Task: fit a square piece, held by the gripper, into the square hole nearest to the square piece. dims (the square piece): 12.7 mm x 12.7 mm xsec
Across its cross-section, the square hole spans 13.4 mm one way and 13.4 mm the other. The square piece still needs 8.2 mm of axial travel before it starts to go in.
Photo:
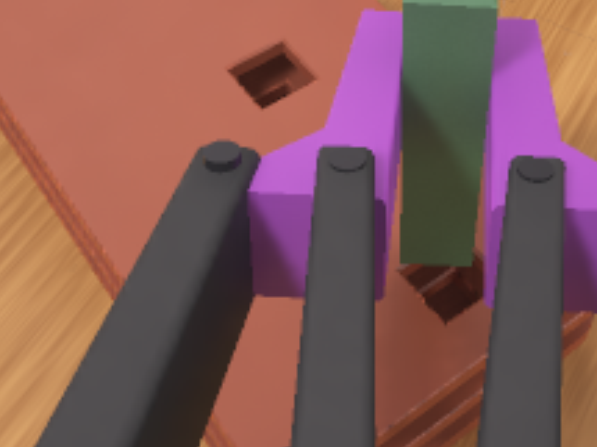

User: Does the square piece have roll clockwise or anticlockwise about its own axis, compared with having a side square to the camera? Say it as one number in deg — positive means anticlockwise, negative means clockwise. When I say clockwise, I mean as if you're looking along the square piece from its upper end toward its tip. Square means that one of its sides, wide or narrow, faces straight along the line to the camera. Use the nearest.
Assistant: 0
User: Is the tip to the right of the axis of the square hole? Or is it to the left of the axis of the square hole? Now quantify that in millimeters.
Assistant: Left, 2.9 mm
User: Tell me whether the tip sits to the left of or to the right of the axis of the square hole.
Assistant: Left
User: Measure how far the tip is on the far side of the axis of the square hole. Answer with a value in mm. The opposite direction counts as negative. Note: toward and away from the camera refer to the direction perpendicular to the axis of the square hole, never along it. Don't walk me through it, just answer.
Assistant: 2.9
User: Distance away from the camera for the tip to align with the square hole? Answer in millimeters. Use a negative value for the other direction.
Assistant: -2.9
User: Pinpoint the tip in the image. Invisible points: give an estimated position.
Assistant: (437, 236)
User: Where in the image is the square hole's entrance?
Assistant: (451, 275)
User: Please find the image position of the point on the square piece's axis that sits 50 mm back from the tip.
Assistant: (448, 52)
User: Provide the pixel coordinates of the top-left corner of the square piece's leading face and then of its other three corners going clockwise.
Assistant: (409, 209), (469, 212), (467, 265), (404, 261)
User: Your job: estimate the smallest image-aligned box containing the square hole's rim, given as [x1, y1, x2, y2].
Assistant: [400, 231, 502, 322]
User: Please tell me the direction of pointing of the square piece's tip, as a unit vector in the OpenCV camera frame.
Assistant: [-0.06, 0.68, 0.73]
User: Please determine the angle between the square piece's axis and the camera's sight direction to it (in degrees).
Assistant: 32°
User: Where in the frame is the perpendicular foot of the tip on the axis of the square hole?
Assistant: (453, 251)
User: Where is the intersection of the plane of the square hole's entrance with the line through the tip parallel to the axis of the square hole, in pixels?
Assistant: (436, 260)
